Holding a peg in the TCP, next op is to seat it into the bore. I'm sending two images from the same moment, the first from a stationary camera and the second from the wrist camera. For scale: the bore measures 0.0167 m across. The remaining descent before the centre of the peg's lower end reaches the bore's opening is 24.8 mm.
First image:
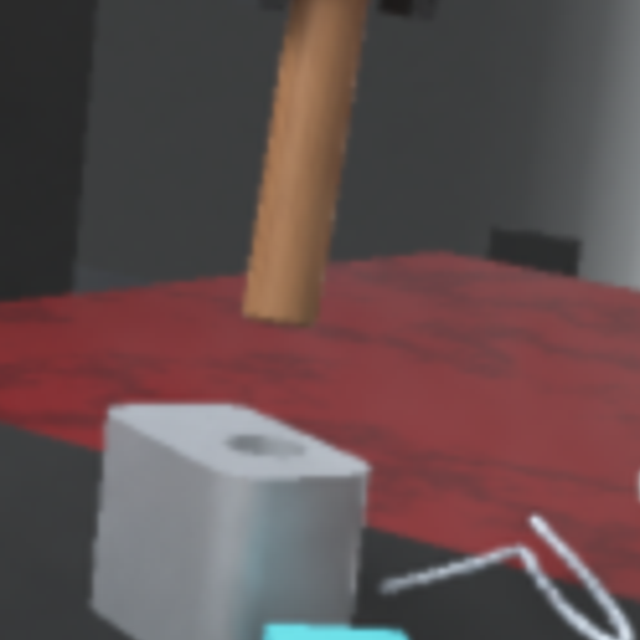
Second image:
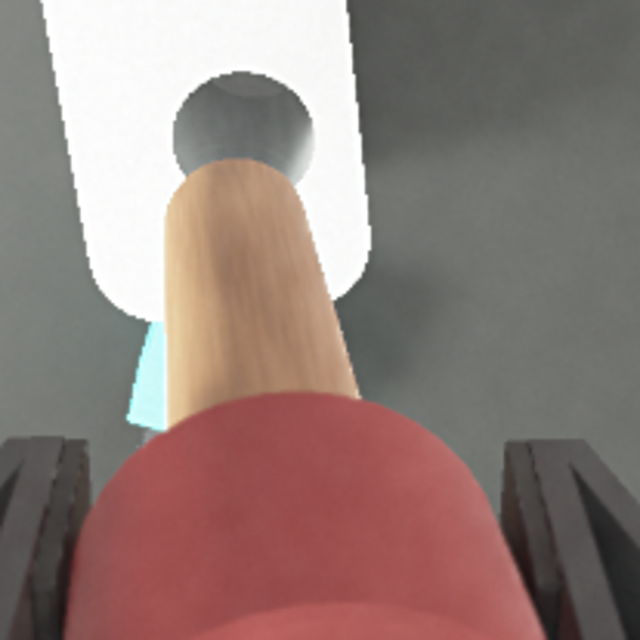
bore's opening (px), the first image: (266, 446)
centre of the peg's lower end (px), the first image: (279, 321)
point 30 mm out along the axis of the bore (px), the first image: (282, 295)
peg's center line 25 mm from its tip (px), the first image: (299, 192)
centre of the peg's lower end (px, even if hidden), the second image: (235, 224)
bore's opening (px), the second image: (243, 140)
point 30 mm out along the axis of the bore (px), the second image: (232, 246)
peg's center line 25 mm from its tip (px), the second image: (249, 320)
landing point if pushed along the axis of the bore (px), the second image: (243, 139)
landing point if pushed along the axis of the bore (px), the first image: (266, 446)
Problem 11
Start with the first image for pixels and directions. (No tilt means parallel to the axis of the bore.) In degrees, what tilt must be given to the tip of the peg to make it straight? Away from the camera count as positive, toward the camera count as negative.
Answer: +6°
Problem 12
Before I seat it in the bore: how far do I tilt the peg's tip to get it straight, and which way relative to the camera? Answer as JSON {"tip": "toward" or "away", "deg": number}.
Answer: {"tip": "away", "deg": 6}
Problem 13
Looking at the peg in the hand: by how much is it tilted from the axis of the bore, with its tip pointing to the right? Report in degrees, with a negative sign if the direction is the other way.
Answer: -3
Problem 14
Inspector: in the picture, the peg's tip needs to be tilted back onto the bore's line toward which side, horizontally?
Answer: Right
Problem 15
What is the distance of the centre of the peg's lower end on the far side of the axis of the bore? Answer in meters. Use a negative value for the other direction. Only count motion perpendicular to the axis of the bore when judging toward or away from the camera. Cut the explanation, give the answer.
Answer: 0.000
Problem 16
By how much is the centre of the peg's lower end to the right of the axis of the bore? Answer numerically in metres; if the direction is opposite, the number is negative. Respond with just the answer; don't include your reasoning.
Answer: 0.000
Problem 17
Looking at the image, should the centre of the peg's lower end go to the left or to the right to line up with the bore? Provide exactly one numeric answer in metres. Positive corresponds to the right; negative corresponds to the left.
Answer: 0.000
